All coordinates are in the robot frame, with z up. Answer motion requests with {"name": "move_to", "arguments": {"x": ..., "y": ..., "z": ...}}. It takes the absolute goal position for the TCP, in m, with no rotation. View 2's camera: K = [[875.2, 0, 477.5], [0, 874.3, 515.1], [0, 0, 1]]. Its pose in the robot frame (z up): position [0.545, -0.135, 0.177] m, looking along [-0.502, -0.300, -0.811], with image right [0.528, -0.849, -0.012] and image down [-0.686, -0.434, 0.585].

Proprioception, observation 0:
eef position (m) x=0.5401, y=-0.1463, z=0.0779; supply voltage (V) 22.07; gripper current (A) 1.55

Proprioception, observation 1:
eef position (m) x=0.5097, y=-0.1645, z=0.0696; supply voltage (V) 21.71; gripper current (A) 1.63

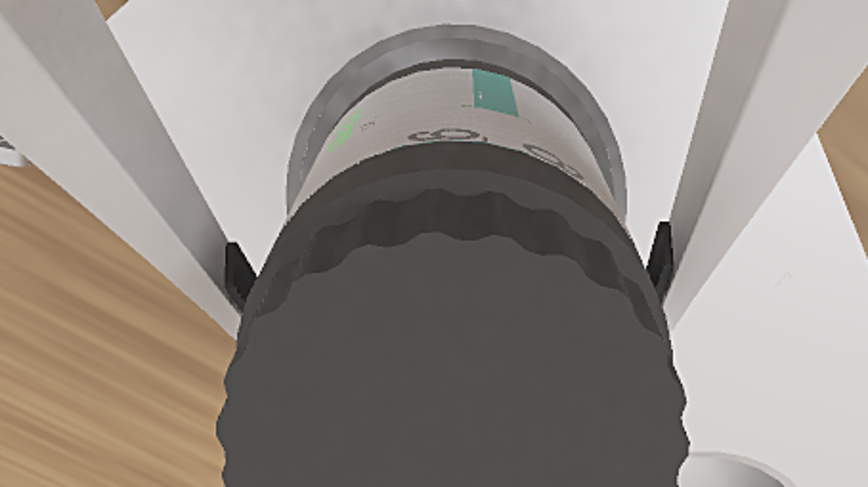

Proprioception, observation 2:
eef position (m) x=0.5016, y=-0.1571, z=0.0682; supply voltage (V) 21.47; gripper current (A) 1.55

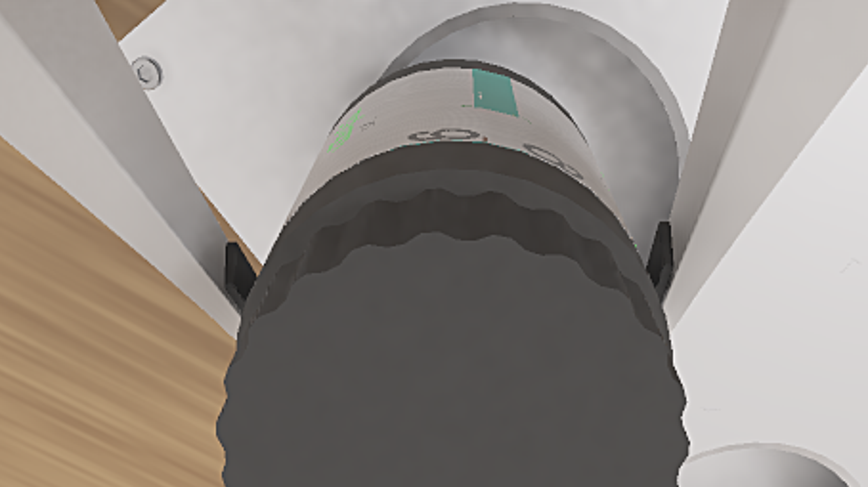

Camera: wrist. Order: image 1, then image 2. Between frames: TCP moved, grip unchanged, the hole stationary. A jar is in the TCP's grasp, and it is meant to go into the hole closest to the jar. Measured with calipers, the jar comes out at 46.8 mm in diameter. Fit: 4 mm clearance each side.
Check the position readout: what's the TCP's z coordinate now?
0.0682 m
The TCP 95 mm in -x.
{"name": "move_to", "arguments": {"x": 0.4066, "y": -0.1571, "z": 0.0682}}
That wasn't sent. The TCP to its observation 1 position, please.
{"name": "move_to", "arguments": {"x": 0.5097, "y": -0.1645, "z": 0.0696}}
